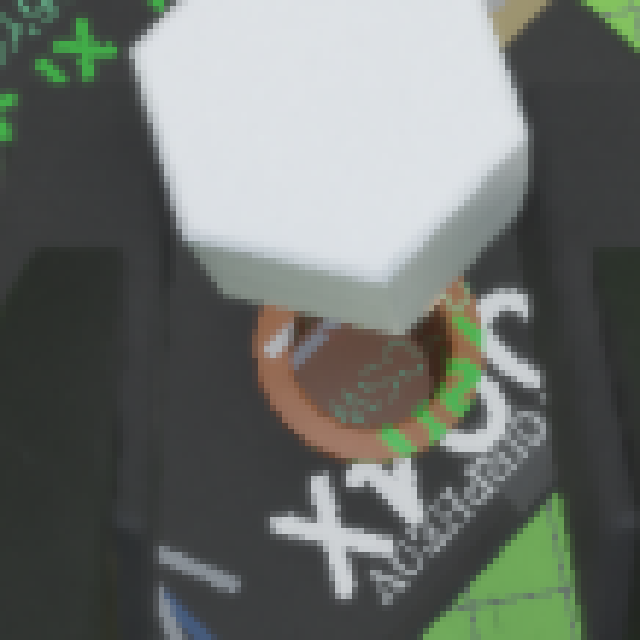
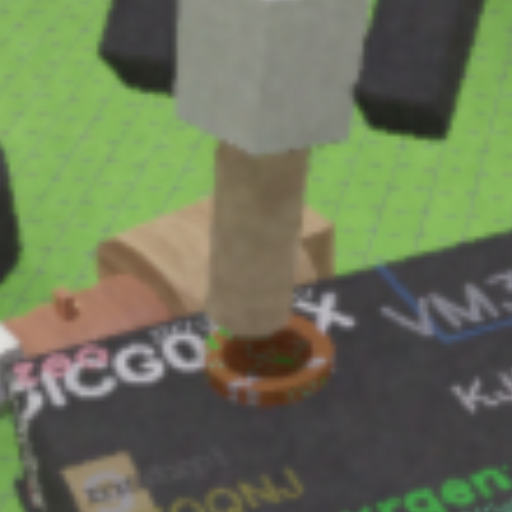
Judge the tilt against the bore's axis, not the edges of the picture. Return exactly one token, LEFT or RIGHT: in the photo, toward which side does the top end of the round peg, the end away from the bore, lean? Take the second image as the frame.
RIGHT
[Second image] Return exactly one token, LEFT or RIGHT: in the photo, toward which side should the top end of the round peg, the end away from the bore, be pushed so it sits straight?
LEFT
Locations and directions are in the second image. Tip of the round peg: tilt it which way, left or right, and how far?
6° to the right
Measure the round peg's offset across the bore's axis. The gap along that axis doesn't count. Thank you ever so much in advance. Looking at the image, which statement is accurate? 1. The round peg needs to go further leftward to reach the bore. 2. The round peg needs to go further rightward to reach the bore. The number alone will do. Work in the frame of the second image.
2
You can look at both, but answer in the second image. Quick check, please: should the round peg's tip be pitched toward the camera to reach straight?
Yes
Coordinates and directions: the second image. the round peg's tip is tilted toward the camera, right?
no
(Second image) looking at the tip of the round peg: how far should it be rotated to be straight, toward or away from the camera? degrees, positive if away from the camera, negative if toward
-3°
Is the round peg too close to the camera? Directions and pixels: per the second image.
Yes.
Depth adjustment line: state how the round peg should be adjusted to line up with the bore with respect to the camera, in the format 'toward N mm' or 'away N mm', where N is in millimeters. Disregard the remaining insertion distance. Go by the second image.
away 4 mm
